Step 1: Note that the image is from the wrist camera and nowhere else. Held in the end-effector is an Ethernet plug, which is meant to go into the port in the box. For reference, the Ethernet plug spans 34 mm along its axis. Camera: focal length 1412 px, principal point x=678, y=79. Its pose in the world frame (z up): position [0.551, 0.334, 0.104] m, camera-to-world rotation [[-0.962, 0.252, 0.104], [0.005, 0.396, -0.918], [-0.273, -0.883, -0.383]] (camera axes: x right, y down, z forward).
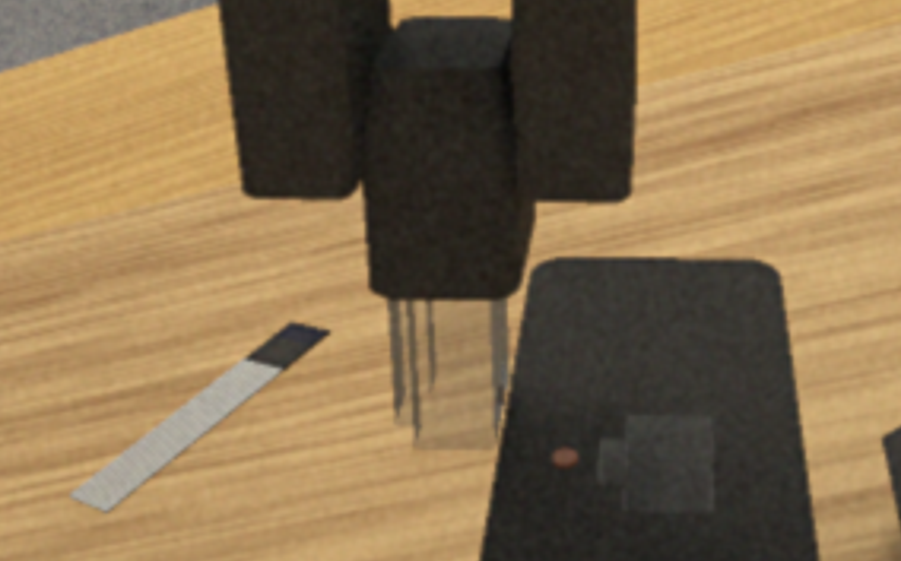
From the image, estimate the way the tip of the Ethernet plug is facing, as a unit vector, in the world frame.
[0.28, 0.07, -0.96]

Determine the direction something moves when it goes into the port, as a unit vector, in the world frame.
[0.29, 0.00, -0.96]

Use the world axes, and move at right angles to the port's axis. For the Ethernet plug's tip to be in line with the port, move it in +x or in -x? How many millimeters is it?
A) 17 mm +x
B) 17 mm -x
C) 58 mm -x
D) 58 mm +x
B

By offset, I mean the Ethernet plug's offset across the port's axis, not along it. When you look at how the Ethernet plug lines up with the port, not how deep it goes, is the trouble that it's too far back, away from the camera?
Yes

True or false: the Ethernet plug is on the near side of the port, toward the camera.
False

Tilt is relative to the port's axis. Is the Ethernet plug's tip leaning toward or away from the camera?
It's leaning toward the camera.

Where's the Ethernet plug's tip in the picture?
x=464, y=412

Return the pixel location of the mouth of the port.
x=669, y=461

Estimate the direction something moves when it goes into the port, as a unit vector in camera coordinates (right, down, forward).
[-0.01, 0.92, 0.40]

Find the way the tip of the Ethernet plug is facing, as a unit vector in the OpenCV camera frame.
[-0.01, 0.94, 0.33]

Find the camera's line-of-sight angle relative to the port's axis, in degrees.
52

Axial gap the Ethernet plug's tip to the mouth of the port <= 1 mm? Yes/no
Yes

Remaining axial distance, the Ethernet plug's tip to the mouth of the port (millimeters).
1 mm

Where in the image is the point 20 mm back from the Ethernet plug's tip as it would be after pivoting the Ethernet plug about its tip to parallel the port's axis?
x=453, y=208

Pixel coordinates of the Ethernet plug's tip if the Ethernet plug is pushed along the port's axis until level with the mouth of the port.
x=464, y=417
